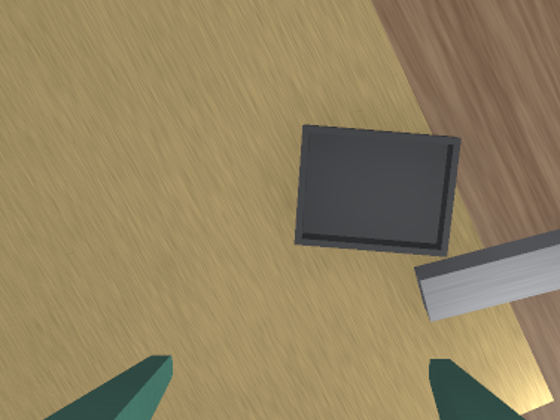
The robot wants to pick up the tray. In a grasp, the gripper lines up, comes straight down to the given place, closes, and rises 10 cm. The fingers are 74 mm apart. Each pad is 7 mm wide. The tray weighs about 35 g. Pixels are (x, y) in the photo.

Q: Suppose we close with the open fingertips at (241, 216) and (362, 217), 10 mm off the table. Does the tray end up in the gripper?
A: Yes.
